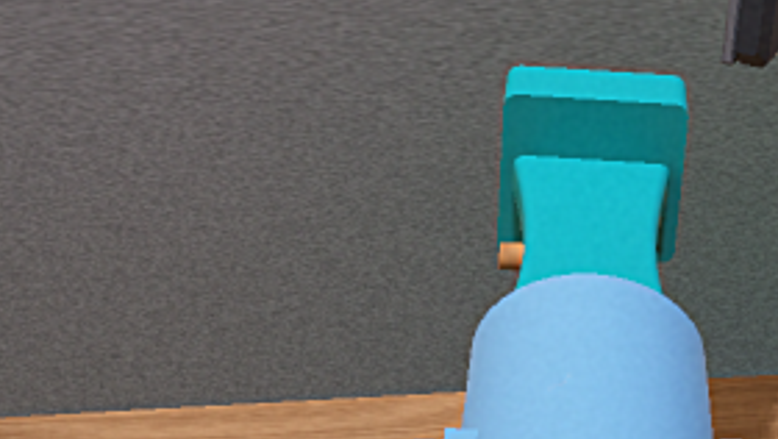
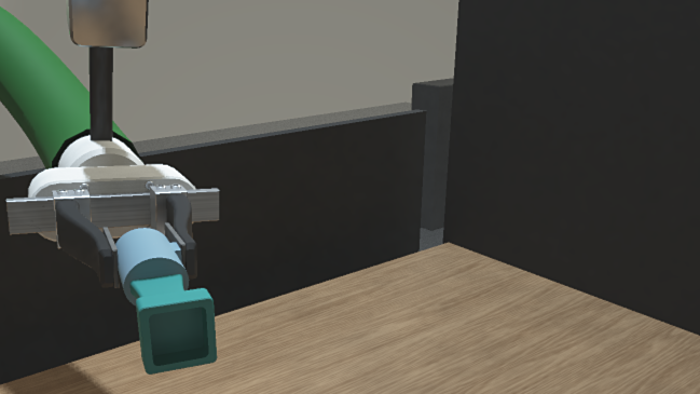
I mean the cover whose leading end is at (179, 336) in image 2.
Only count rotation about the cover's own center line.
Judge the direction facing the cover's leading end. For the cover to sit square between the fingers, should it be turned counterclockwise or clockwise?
clockwise

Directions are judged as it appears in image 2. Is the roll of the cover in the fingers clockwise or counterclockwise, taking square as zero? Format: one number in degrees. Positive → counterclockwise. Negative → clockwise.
3
